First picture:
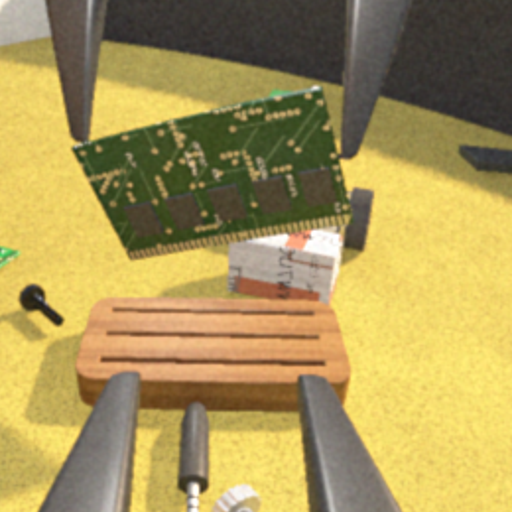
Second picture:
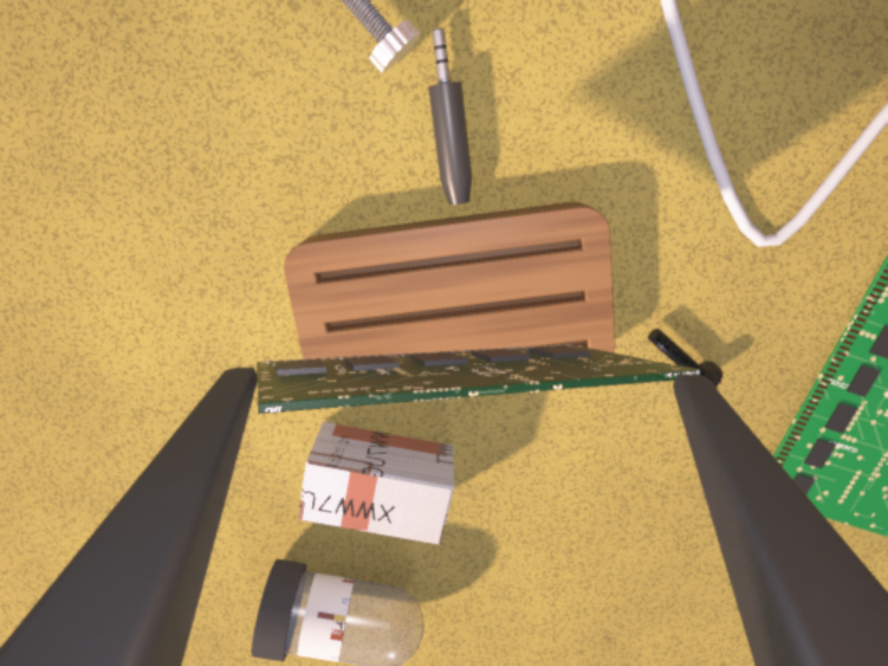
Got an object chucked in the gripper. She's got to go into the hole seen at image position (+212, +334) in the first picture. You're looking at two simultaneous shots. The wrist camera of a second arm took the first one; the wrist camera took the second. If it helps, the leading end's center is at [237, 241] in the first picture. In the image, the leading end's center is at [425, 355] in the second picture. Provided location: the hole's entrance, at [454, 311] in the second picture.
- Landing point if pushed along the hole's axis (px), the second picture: [430, 310]
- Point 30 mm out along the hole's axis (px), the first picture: [214, 261]
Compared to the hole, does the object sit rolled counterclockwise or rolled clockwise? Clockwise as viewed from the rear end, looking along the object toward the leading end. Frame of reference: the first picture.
Clockwise
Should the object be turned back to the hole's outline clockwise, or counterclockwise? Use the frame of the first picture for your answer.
counterclockwise
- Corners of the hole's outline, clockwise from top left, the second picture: [326, 323], [583, 291], [584, 300], [328, 332]
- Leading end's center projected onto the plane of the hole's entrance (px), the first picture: [232, 337]
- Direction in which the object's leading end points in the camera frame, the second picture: [-0.30, -0.08, 0.95]
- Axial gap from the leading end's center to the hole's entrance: 3.8 cm
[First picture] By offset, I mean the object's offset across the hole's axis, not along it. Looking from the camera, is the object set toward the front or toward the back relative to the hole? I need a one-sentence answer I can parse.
It is set toward the front.
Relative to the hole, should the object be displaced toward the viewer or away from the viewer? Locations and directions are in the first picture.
Away from the viewer
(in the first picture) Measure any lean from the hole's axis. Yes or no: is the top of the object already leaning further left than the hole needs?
yes
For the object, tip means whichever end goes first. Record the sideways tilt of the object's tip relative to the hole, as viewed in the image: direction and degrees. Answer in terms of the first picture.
Right, 19°
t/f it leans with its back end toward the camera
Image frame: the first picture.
true
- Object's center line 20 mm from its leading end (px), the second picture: [452, 366]
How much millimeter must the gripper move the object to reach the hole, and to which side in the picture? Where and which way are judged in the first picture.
7 mm to the left
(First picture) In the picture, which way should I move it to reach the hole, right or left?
left
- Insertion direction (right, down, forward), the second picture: [0.00, -0.31, 0.95]
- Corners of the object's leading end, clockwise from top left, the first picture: [135, 257], [348, 221], [348, 224], [134, 260]
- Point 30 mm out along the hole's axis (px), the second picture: [456, 345]
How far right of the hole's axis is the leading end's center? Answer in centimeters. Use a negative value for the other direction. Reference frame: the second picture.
-0.7
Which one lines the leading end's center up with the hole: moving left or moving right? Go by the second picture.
Right
